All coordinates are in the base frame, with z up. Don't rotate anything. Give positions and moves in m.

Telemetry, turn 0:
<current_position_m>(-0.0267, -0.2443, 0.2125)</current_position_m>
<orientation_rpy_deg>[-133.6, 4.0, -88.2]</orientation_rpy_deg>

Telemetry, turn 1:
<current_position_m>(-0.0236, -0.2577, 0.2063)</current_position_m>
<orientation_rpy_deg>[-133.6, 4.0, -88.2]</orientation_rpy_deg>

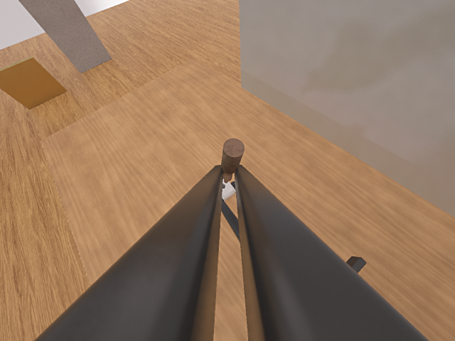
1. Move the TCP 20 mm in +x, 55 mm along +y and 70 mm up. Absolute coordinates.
(-0.0036, -0.2027, 0.2763)
